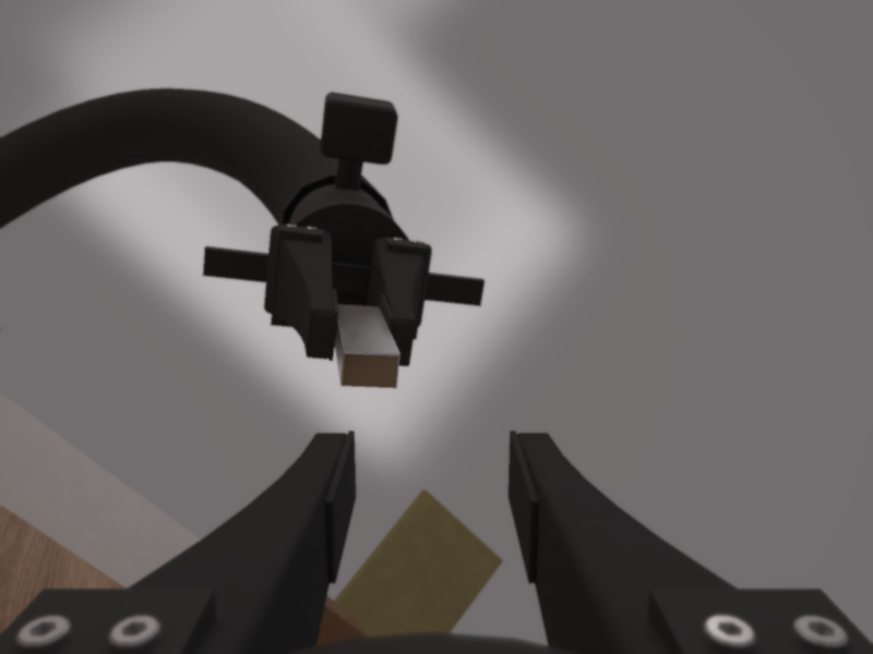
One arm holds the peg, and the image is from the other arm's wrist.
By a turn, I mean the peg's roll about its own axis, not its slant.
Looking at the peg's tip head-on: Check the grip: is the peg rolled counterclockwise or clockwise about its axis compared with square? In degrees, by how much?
Counterclockwise, 2 degrees
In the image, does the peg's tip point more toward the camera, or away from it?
Toward
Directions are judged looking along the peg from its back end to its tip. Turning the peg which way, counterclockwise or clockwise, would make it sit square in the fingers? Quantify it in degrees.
Counterclockwise, 2 degrees
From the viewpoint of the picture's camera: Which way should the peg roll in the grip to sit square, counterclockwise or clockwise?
Clockwise
